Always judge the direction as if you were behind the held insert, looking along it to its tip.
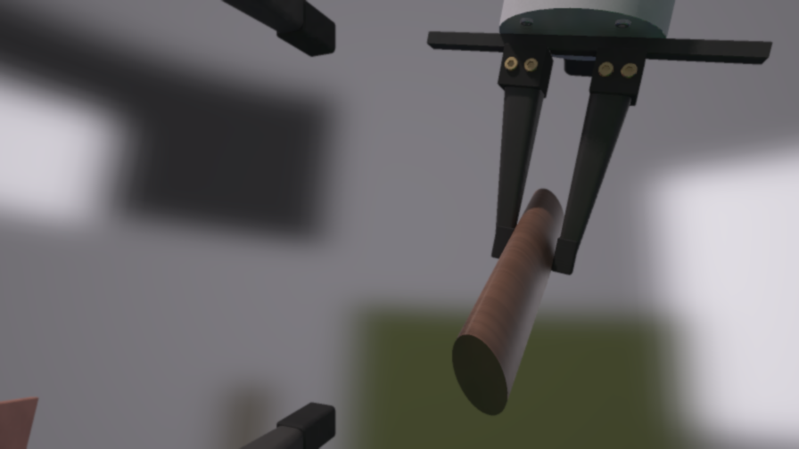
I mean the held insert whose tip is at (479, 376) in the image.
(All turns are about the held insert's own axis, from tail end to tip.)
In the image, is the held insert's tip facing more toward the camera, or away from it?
Toward

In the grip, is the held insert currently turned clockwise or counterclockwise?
Clockwise
